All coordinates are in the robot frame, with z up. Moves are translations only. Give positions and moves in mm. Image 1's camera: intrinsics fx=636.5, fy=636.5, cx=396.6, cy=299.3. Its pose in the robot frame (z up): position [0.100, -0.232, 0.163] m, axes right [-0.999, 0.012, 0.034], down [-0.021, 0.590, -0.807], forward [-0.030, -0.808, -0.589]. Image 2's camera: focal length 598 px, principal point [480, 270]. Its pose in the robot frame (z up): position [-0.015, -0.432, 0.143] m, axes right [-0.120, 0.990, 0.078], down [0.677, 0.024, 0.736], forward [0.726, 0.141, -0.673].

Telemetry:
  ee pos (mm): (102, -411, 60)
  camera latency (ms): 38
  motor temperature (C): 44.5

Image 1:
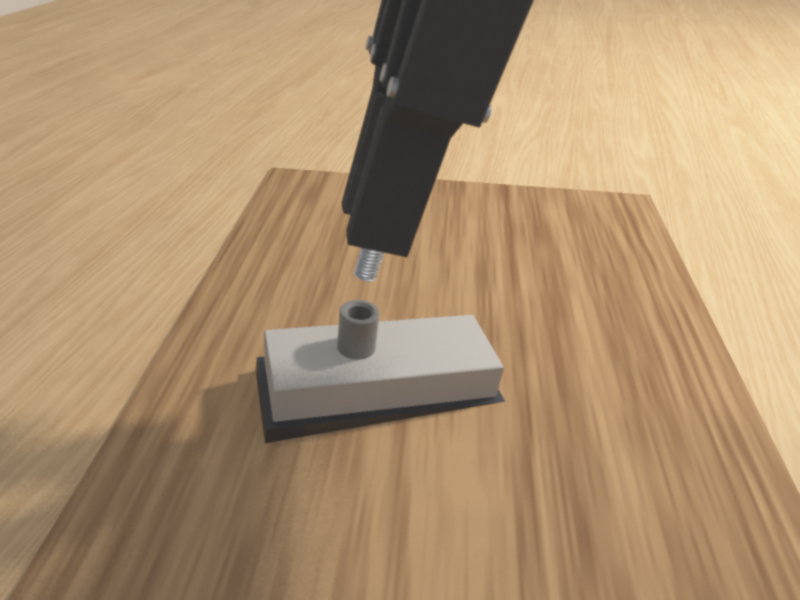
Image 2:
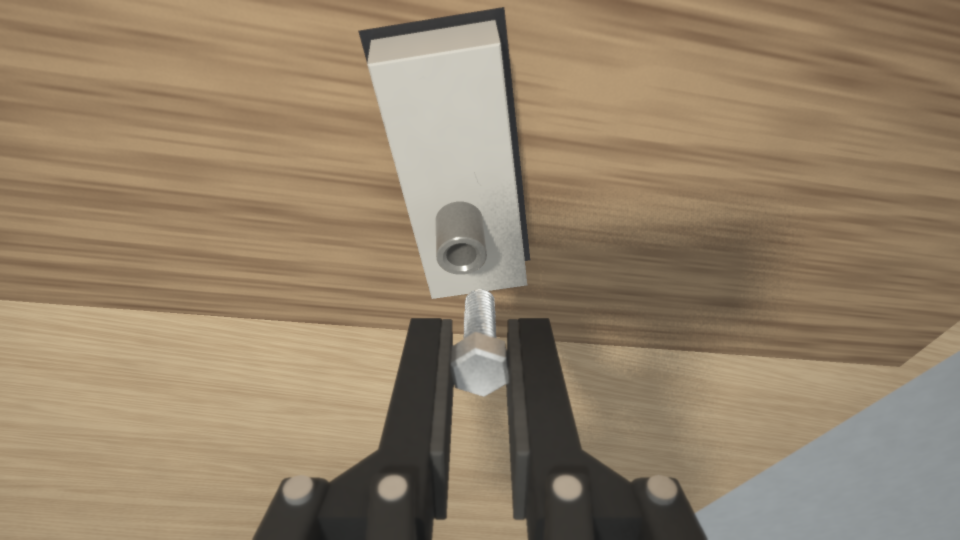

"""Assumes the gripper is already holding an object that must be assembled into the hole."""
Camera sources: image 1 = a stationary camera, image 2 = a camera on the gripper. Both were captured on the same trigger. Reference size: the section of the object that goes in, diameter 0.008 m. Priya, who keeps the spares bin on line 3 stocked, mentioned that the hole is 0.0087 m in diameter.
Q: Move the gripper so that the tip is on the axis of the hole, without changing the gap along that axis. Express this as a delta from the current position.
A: (0, -4, 0)

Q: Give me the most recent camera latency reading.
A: 38 ms

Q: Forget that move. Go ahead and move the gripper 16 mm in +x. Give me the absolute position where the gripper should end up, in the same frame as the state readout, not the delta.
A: (118, -411, 60)
